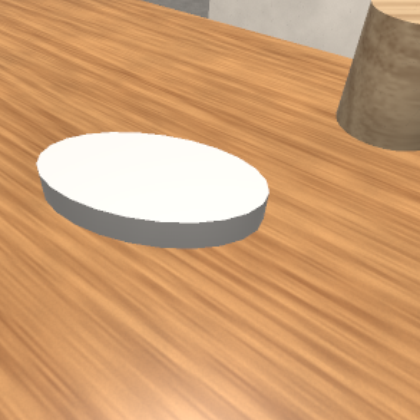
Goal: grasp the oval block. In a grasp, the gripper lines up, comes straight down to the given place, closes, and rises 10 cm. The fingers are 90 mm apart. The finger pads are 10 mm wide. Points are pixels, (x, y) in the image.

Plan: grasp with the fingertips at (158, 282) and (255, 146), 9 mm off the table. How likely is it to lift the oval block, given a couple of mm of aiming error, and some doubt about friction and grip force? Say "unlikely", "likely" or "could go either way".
could go either way
